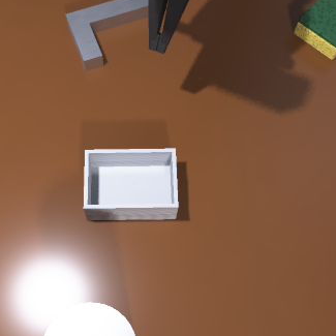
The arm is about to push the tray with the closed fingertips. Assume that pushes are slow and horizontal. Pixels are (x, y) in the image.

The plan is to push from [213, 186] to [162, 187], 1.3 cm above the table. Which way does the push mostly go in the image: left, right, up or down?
left

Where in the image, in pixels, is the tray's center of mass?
[130, 186]

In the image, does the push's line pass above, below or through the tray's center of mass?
Through it

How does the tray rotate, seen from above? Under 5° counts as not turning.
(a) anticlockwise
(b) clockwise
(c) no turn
c
